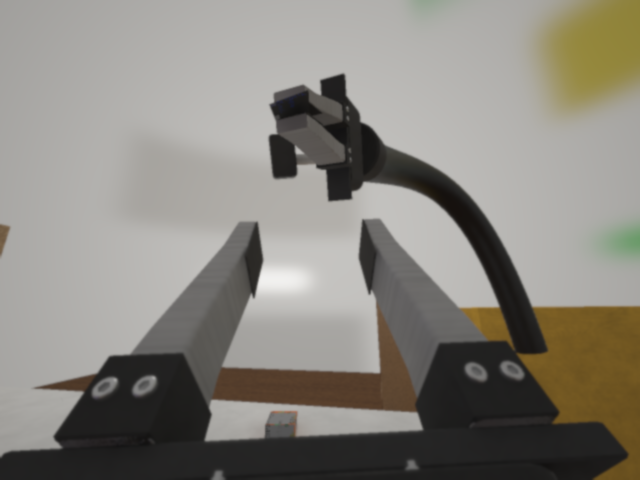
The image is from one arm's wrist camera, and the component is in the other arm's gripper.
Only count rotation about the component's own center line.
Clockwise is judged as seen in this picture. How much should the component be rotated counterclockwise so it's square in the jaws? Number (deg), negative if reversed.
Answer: -16.1
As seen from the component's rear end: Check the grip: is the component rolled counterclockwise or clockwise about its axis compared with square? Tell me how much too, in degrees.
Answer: 16.1 deg clockwise
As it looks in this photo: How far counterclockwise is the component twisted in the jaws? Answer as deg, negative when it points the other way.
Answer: 16.1
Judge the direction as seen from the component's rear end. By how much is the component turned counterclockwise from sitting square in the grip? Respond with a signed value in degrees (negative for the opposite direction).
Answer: -16.1
